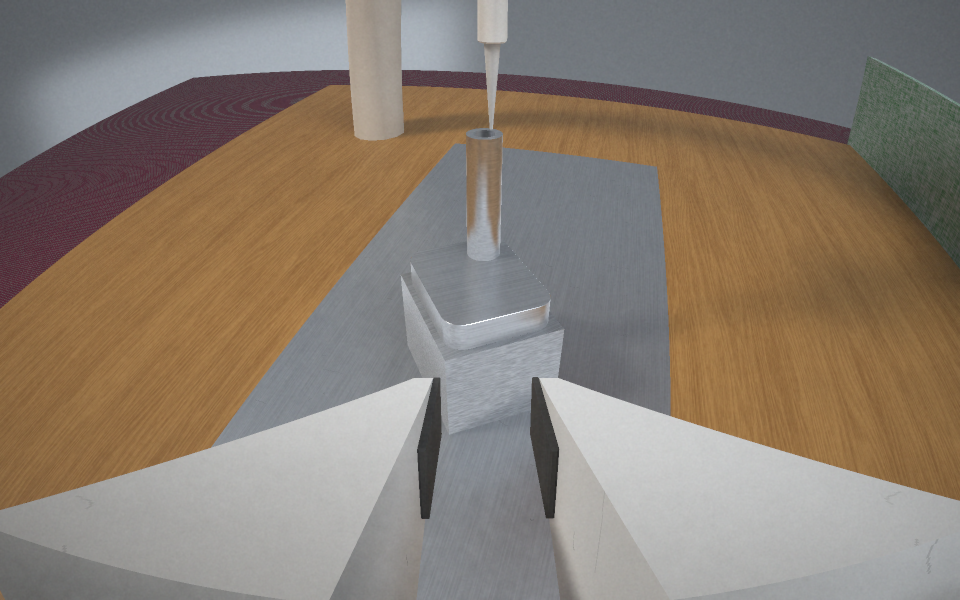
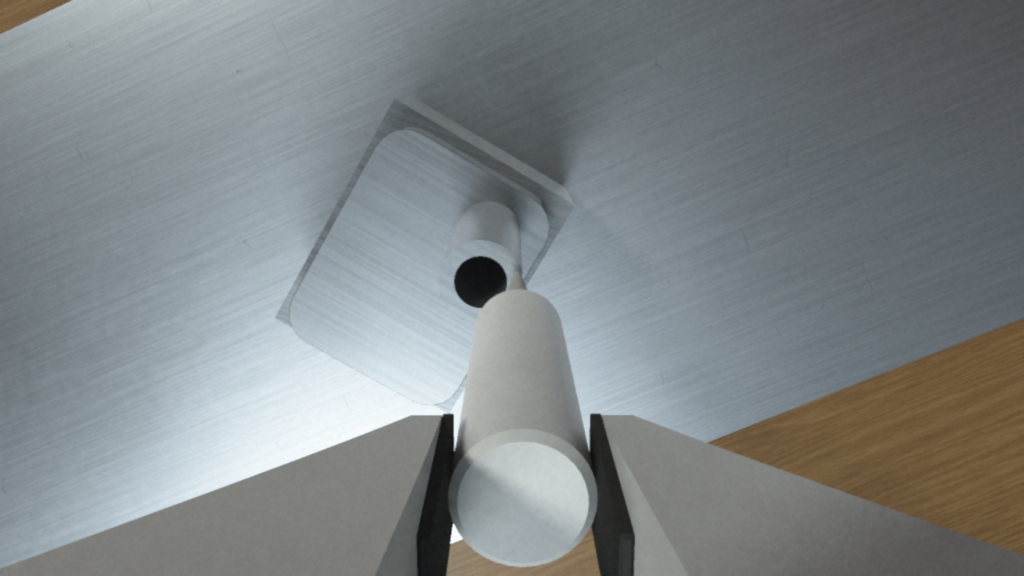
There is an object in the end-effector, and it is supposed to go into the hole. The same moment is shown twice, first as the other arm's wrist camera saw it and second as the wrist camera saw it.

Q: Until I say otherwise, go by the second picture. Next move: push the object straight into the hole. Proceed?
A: Not yet. Shift the object 8.5 mm left and 1.7 mm toward the bottom of the picture. Then push it straight in.
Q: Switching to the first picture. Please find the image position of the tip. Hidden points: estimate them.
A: [491, 129]
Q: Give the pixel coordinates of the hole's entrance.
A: [484, 133]
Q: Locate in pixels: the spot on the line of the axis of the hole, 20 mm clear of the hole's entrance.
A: [484, 98]
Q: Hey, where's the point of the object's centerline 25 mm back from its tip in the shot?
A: [491, 85]
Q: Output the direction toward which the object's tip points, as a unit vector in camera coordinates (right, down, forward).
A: [0.00, 0.81, 0.59]
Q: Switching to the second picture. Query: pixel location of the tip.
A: [517, 275]
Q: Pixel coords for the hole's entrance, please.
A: [480, 282]
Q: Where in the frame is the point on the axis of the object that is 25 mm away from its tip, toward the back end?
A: [517, 299]
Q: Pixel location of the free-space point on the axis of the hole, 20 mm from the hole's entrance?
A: [477, 302]
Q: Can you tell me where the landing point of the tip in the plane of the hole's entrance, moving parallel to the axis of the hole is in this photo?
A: [517, 274]
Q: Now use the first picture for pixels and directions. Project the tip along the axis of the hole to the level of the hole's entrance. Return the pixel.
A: [491, 129]
